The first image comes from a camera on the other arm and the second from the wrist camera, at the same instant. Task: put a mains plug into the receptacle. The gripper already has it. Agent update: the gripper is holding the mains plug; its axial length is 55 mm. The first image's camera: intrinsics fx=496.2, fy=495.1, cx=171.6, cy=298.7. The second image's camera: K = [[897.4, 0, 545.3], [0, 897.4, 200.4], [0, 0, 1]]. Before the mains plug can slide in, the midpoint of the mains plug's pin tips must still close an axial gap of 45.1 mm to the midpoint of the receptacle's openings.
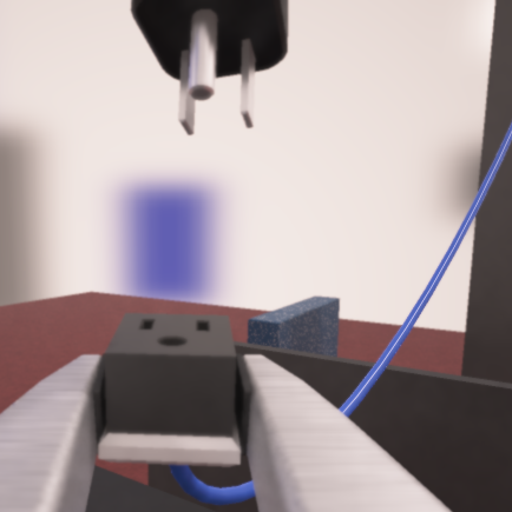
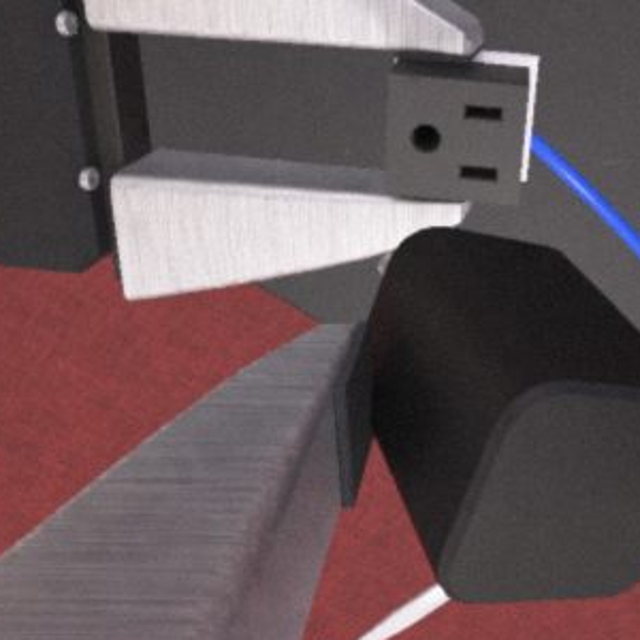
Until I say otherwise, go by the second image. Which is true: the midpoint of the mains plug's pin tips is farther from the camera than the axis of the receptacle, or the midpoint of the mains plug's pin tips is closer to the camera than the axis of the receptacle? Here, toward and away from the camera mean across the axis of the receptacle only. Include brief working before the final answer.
The second image: tip at (427, 269), receptacle at (455, 141)
The first image: tip at (209, 111), receptacle at (173, 331)
Let g be the gap along the axis, d the offset away from the second image's camera, and s the offset to the right in the second image
s ≈ 1.2 mm
In the second image it looks 20.3 mm out along the axis: 0.31 g + 0.95 d - 0.01 s = 20.3
In the first image it looks 42.7 mm out along the axis: 0.95 g - 0.07 d + 0.31 s = 42.7
Solving: g = 45.0 mm, d = 6.7 mm
Answer: farther
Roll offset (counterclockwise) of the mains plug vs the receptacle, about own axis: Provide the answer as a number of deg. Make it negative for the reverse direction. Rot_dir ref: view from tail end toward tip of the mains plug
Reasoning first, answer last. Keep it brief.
Across its tip, its midline runs from (413, 309) to (442, 228)
Matched to the receptacle, that would run from (425, 309) to (430, 227)
So it's rolled about 16° clockwise
Answer: -16
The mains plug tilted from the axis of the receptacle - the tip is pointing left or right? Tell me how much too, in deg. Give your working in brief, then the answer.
Tip at (427, 269)
50 mm back along its center line: (568, 475)
If it were straight, that would be at (373, 479)
The difference has a component of 191.1 px right
At about 9.33 px/mm, that's 191.1 / 9.33 = 20.5 mm
Its tail end leans asin(20.5 / 50) = 24° that way, so its tip points left
Answer: left, 24°
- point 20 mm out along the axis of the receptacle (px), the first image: (174, 240)
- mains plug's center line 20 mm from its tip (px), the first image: (213, 20)
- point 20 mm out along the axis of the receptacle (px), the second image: (445, 175)
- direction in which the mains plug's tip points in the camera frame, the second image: [-0.42, -0.39, 0.82]
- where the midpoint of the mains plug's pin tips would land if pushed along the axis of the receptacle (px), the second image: (453, 172)
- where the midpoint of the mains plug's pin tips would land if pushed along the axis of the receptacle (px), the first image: (203, 332)
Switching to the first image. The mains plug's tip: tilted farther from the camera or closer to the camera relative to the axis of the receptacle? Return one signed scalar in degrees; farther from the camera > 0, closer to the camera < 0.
-24
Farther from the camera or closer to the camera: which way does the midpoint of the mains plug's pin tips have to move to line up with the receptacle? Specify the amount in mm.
farther, 0.2 mm
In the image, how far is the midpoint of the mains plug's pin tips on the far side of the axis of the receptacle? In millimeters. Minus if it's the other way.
-0.2
